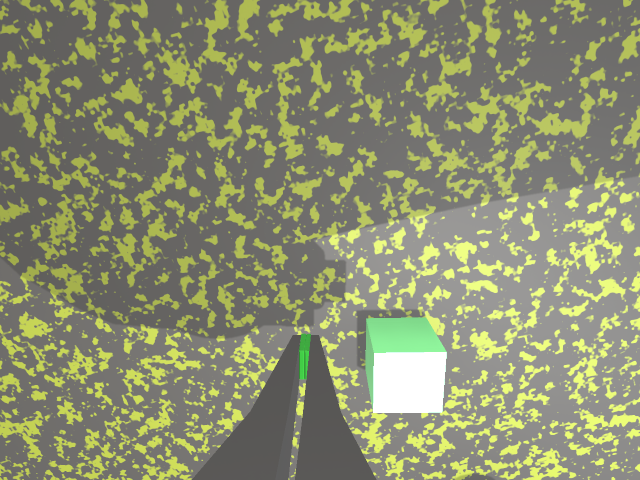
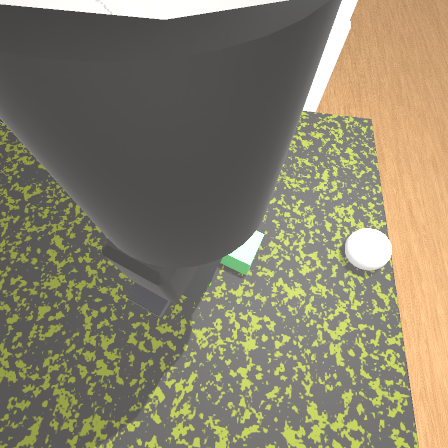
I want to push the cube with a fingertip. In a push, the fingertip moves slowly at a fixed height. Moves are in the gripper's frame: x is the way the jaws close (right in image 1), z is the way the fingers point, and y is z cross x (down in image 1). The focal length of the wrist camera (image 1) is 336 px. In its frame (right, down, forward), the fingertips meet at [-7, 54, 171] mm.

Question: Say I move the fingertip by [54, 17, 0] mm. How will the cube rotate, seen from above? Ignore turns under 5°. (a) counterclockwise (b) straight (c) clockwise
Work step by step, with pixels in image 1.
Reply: The push goes from [306, 346] to [410, 377].
In image 1, it goes mostly right.
The center of mass is at [401, 362]. Projected to the push's height, it's at [405, 373].
The push's line passes through the center of mass.
Pushing right, through the center of mass, slides it with almost no turn.
Answer: b
